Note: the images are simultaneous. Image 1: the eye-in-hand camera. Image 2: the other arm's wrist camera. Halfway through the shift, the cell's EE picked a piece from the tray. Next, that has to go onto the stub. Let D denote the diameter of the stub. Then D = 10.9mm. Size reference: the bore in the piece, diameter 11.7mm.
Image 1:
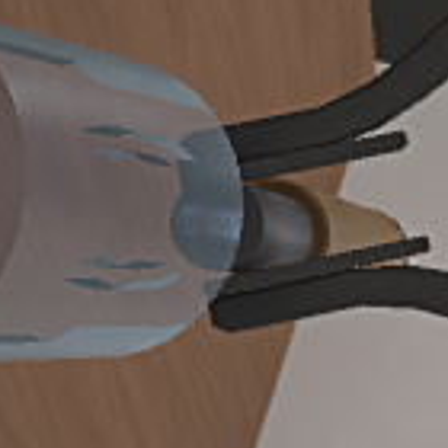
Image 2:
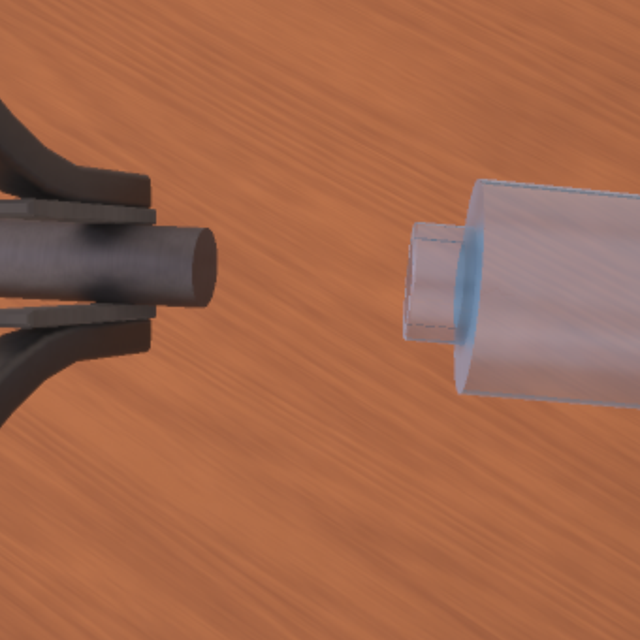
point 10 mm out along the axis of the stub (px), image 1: (197, 220)

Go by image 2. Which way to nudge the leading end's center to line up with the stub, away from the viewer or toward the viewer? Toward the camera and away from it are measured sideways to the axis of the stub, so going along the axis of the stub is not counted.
toward

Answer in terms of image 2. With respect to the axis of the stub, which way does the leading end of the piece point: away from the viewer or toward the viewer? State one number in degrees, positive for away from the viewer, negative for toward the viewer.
-11.2

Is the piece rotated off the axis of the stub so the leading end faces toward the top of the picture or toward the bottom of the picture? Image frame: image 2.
up

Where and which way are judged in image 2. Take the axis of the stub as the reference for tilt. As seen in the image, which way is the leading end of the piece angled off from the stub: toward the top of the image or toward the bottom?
top
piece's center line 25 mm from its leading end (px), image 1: (13, 196)
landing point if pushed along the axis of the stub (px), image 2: (209, 270)
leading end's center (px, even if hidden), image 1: (140, 211)
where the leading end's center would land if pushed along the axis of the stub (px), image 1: (201, 223)
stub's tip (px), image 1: (216, 223)
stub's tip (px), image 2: (205, 267)
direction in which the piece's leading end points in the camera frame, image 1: [0.23, 0.02, 0.97]
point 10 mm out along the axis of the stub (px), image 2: (277, 271)
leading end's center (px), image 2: (408, 280)
